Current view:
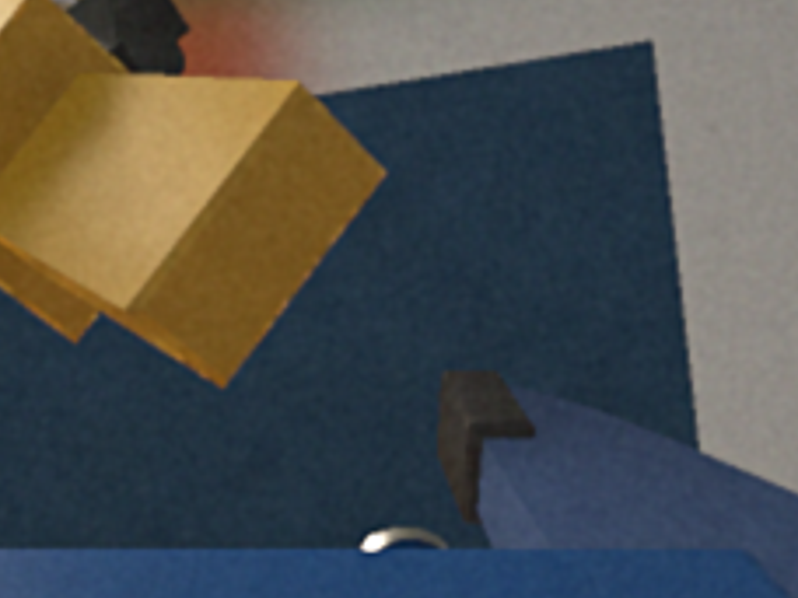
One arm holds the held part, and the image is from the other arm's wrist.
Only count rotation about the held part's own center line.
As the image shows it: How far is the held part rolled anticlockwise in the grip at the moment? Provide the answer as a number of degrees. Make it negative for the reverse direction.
12.5
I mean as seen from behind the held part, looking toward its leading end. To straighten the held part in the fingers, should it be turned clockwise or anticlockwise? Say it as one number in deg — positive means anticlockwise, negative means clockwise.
12.5
